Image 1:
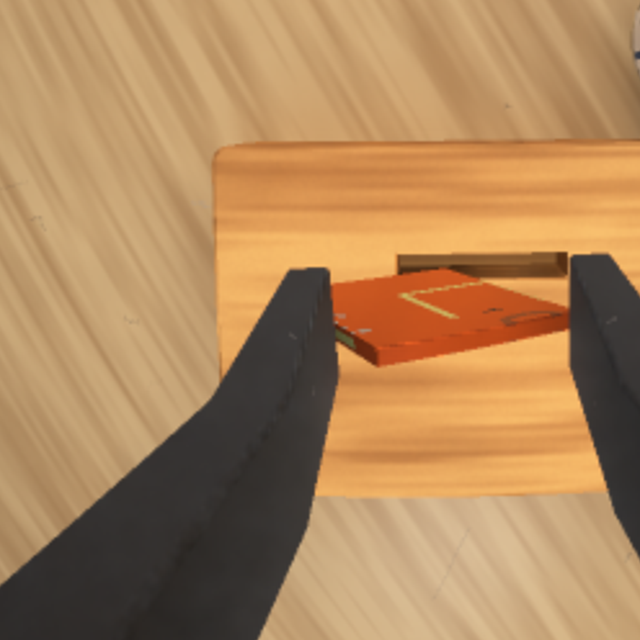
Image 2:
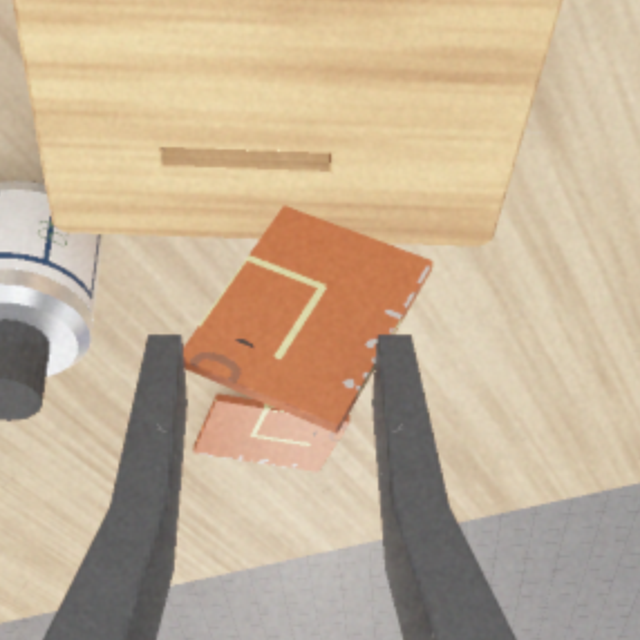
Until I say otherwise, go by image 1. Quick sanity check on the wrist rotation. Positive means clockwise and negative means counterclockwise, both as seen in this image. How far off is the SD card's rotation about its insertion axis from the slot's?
-2°
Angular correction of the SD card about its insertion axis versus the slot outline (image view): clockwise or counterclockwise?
clockwise
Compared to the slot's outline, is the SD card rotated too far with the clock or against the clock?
against
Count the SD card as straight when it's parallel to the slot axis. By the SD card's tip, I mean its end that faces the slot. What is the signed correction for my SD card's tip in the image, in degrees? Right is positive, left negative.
27°
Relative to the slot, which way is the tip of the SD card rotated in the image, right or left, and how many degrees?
Left, 27 degrees
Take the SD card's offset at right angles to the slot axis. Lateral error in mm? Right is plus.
-17 mm
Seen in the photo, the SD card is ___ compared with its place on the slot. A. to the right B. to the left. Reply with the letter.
B
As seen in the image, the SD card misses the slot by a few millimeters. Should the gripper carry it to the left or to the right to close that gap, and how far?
To the right, 17 mm
